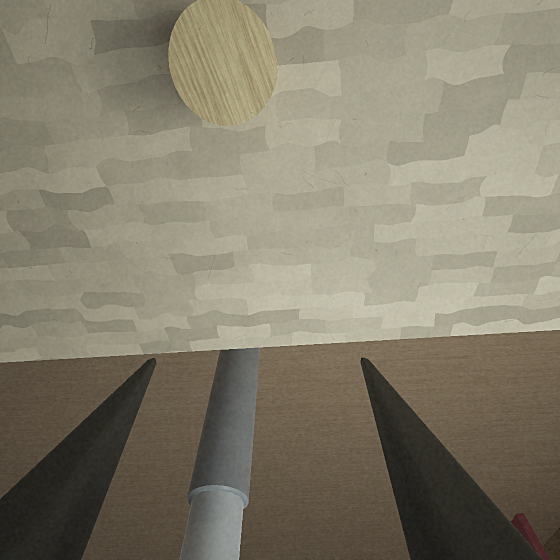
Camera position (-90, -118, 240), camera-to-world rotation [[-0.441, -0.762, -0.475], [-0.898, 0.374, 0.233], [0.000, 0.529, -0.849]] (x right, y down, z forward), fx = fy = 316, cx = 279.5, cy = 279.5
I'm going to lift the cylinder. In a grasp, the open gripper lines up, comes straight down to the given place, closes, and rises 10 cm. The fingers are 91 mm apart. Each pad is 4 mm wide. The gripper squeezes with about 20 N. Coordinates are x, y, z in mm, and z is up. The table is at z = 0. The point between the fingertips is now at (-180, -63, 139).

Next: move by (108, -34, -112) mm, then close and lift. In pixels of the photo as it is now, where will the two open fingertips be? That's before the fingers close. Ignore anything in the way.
(150, 67) and (313, 66)

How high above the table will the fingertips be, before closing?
27 mm

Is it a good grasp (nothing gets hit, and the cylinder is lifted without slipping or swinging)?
Yes

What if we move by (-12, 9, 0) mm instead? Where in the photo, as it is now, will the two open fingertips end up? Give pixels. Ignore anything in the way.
(156, 382) and (350, 382)

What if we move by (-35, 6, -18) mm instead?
(197, 380) and (363, 380)
